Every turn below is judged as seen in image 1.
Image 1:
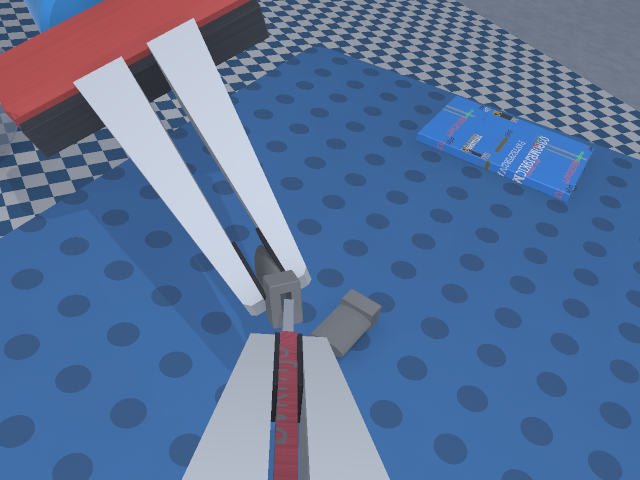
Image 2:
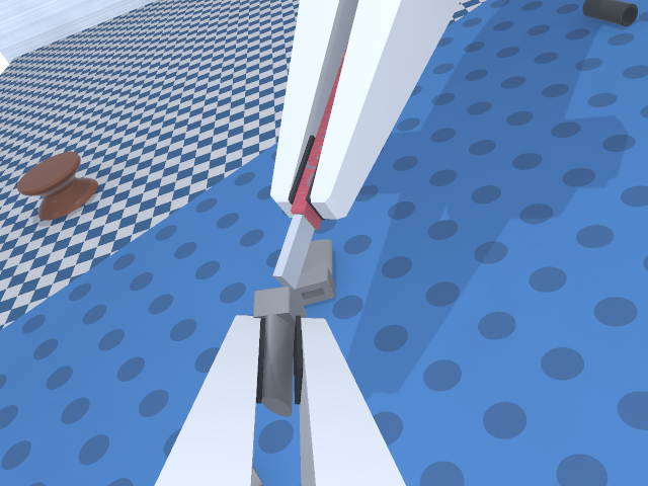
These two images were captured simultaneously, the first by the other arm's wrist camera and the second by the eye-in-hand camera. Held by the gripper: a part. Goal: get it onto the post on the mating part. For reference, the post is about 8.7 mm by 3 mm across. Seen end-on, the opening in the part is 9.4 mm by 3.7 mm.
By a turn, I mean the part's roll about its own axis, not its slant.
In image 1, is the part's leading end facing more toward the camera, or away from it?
toward
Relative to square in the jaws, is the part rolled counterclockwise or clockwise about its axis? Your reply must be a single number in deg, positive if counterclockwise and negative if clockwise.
-21.4
